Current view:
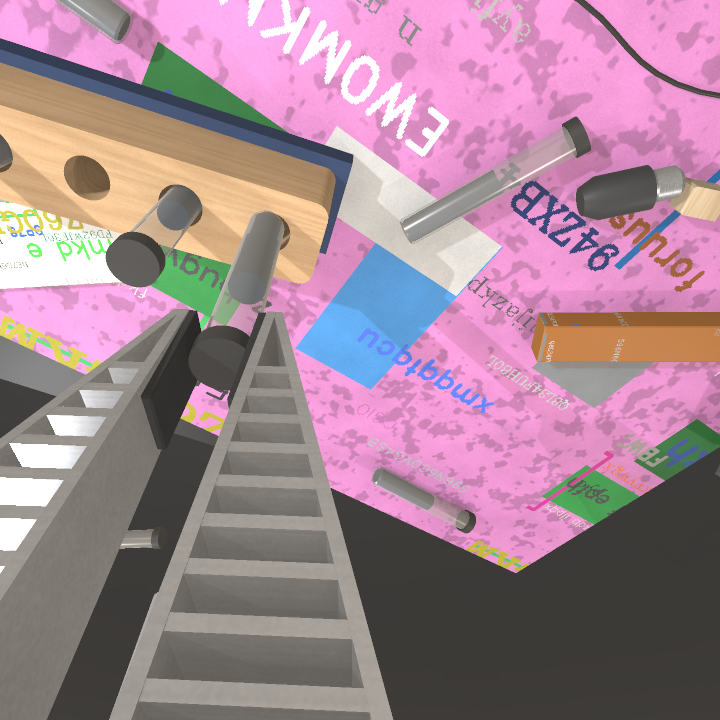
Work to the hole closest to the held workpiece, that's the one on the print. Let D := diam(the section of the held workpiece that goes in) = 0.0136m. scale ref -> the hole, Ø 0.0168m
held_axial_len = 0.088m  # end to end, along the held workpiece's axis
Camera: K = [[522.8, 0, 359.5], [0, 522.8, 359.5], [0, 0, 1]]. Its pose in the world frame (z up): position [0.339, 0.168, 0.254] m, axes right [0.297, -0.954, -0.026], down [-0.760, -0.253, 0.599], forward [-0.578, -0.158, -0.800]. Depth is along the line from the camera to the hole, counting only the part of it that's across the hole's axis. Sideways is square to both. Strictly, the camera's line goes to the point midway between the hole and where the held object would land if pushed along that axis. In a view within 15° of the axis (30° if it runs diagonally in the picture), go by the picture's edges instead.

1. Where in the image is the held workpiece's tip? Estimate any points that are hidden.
(266, 226)

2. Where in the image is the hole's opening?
(269, 232)

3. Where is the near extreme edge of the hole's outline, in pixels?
(276, 214)

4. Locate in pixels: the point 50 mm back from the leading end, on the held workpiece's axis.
(246, 290)

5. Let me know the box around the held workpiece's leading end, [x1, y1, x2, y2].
[250, 211, 282, 241]

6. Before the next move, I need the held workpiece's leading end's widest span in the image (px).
33 px

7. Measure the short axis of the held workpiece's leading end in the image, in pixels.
29 px

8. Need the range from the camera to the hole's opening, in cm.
21.5 cm

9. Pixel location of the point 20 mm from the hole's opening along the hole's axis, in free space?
(260, 254)

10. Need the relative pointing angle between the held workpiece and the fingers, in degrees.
3 deg

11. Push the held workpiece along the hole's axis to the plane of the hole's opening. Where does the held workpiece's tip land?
(268, 223)

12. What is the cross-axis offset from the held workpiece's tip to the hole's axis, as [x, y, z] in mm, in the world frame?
[-3.7, -1.0, 0.0]

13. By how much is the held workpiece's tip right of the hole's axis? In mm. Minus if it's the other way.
-1.6

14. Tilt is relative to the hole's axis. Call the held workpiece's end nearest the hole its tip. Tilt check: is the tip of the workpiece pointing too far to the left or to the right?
left

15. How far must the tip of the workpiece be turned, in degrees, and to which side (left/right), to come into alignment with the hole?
2 degrees, right

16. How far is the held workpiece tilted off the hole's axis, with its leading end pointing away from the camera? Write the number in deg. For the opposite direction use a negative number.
1

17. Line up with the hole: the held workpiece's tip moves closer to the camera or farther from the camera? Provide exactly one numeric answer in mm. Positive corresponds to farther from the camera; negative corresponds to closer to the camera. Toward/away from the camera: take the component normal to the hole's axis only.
3.5

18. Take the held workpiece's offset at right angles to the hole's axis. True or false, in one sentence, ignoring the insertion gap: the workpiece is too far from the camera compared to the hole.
False, it is not too far from the camera.

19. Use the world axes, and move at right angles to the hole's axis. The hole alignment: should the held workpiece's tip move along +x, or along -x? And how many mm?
-x, 3.7 mm

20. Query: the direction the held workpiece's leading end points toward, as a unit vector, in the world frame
[-0.02, 0.04, -1.00]
